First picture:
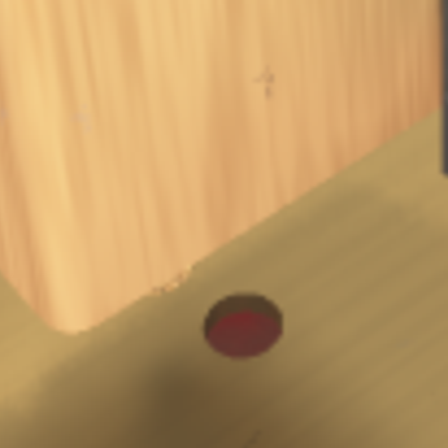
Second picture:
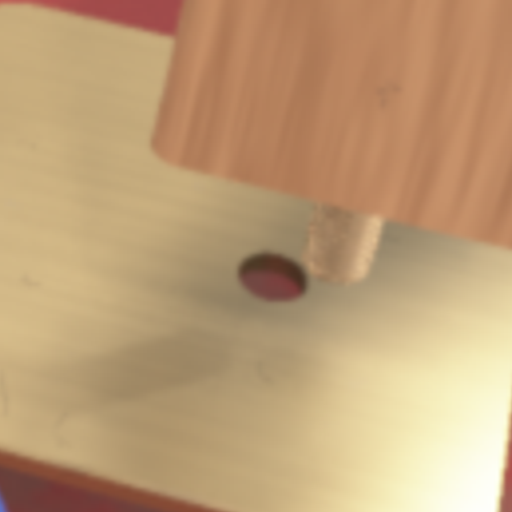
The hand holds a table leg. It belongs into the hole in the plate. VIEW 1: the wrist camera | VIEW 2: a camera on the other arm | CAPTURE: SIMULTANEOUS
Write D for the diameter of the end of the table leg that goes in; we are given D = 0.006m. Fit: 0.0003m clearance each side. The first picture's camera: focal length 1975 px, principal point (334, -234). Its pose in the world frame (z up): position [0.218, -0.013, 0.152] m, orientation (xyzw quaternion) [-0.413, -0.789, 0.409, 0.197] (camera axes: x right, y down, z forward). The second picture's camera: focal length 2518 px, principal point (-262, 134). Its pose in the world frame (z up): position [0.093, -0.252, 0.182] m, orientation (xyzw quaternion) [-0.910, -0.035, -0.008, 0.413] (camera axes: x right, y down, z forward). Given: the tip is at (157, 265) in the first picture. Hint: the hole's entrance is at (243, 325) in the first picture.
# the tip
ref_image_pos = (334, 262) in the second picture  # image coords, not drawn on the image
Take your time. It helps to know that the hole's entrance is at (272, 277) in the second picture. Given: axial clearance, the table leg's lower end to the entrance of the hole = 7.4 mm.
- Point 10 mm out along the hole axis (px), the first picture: (236, 243)
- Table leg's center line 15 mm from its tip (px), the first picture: (140, 133)
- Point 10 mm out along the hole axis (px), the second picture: (293, 197)
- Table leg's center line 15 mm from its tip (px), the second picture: (369, 136)
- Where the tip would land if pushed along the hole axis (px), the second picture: (318, 321)
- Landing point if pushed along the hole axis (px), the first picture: (164, 325)
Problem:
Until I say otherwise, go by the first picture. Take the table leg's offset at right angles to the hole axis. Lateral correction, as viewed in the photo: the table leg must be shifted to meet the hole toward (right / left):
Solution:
Right
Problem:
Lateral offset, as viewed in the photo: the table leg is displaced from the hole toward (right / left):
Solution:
Left
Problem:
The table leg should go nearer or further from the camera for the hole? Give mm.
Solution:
Nearer, 1.0 mm.
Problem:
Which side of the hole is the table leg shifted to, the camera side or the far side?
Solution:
The far side, 1.0 mm.
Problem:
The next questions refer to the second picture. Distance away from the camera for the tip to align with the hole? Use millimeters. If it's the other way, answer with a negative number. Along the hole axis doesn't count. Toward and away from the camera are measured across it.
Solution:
4.1
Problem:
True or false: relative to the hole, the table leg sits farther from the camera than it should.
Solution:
False
